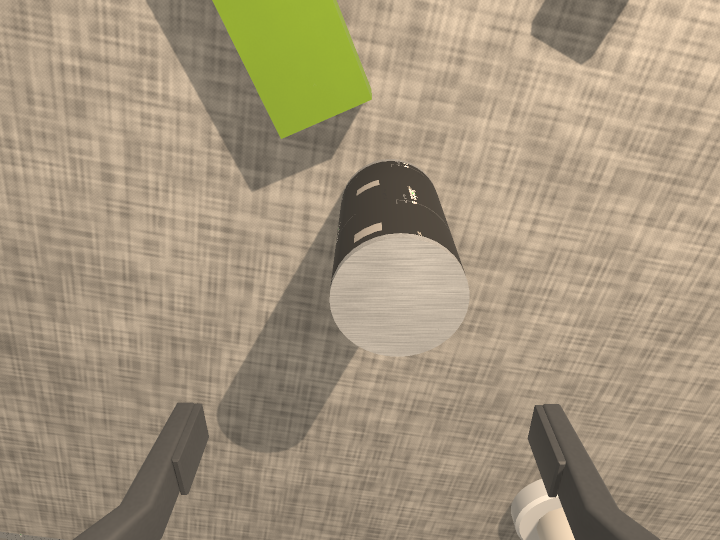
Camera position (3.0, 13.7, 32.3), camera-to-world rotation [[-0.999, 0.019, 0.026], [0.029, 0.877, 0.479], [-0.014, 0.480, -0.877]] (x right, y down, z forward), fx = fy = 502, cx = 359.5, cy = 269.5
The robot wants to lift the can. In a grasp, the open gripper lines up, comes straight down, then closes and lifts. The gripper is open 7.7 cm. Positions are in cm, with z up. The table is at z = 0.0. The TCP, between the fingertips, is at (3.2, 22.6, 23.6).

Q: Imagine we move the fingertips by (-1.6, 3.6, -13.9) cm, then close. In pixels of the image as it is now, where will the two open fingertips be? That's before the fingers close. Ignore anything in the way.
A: (325, 269) and (475, 269)

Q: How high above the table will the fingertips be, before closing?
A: 9.6 cm

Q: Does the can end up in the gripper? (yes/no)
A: yes
